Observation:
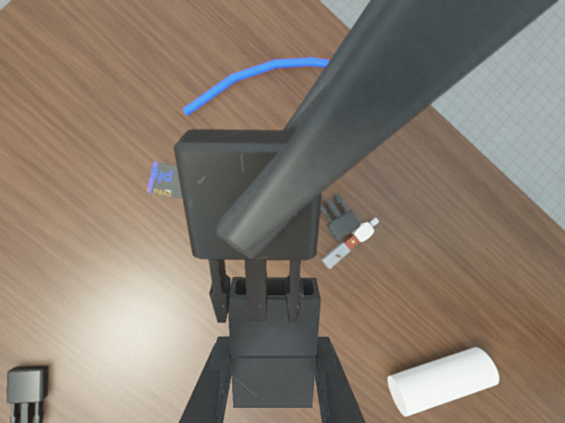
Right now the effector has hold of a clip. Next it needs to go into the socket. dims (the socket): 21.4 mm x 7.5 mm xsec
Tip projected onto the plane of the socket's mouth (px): (258, 321)
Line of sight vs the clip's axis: 41.6°

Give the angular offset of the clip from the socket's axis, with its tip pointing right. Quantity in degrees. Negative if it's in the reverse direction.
0.9

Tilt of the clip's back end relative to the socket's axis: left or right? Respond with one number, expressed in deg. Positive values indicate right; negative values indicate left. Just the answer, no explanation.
-0.9
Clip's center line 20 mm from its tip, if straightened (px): (257, 234)
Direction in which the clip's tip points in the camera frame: [-0.01, 0.85, 0.53]
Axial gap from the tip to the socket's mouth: 2.6 mm
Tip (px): (258, 312)

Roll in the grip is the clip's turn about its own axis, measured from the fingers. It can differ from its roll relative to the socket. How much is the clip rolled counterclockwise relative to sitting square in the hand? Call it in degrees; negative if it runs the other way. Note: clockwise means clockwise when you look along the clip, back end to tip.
0.0
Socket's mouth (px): (274, 286)

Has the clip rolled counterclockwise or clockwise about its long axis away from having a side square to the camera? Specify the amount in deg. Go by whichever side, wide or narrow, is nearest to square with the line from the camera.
5.4° clockwise

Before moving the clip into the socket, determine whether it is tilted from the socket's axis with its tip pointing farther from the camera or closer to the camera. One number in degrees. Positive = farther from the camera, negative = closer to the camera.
9.4

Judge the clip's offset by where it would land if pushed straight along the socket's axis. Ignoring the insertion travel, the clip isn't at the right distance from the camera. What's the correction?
Move it farther from the camera.

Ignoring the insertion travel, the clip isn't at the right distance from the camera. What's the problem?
It's too close to the camera.

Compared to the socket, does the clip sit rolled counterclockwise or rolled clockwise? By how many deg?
0.7° clockwise
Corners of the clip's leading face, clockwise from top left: (221, 302), (296, 303), (297, 323), (216, 323)
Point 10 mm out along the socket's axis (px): (274, 254)
